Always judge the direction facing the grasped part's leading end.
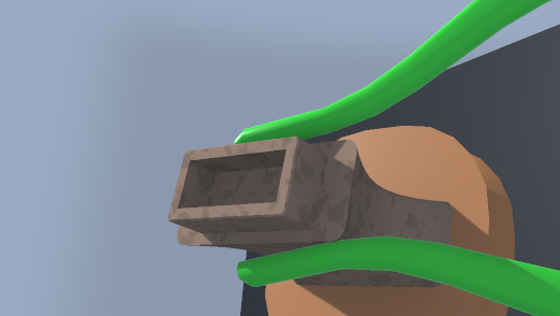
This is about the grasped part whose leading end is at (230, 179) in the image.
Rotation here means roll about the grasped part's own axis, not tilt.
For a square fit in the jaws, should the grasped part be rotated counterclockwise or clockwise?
Counterclockwise
